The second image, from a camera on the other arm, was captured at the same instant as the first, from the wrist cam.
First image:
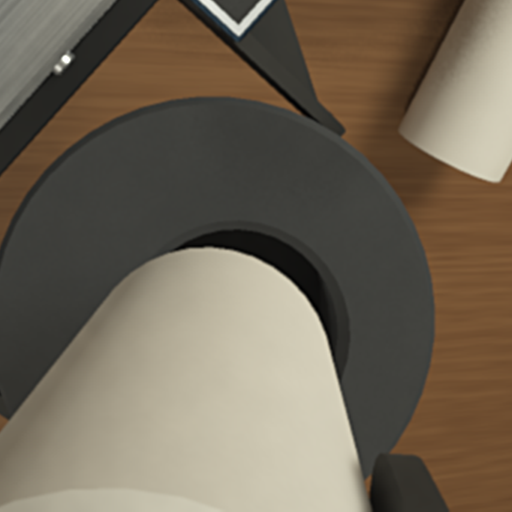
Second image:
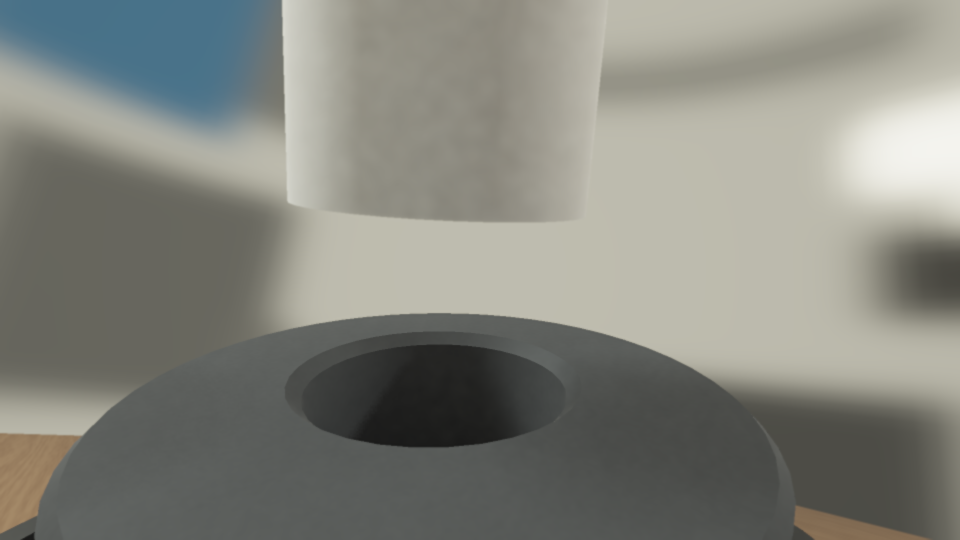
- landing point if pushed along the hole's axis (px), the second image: [438, 387]
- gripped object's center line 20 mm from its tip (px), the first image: [193, 434]

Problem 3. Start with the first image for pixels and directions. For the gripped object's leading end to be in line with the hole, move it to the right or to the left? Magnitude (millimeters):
5 mm right

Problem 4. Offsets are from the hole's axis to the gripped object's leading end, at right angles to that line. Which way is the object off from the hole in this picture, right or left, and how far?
Left, 5 mm

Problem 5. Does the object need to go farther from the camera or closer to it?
Farther from the camera, by 3 mm.

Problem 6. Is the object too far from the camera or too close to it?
Too close to the camera, by 3 mm.
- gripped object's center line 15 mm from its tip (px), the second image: [445, 84]
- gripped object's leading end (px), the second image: [440, 205]
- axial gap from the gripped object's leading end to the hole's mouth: 25 mm
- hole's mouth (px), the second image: [437, 372]
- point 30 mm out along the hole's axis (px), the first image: [238, 405]
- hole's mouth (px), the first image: [235, 335]
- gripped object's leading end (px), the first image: [206, 371]
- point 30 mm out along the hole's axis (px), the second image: [439, 169]
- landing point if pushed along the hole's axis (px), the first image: [209, 319]
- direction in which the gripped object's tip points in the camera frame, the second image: [-0.06, 0.98, 0.21]
